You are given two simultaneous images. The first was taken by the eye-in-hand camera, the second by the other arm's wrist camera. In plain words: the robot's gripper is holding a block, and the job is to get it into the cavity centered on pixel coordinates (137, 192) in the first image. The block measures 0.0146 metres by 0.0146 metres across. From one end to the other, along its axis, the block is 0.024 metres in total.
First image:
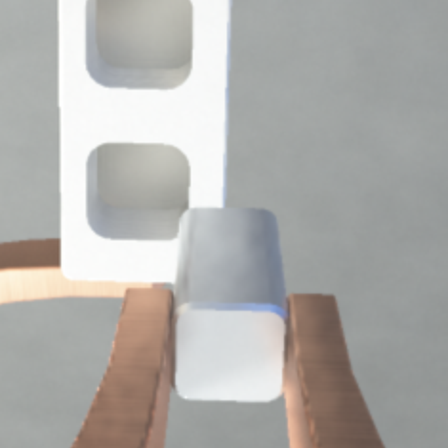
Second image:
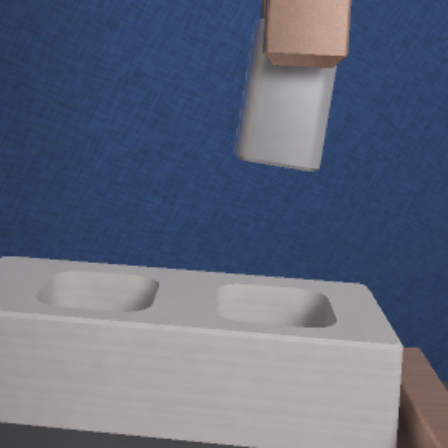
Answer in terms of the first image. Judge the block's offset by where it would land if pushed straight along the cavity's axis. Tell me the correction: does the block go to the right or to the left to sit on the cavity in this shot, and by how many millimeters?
To the left, 16 millimeters
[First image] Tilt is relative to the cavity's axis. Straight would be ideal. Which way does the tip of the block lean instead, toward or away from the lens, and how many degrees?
Toward the lens, 6°
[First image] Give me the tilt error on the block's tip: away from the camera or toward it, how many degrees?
Toward the camera, 6°
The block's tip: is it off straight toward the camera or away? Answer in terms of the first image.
Toward, by 6°.
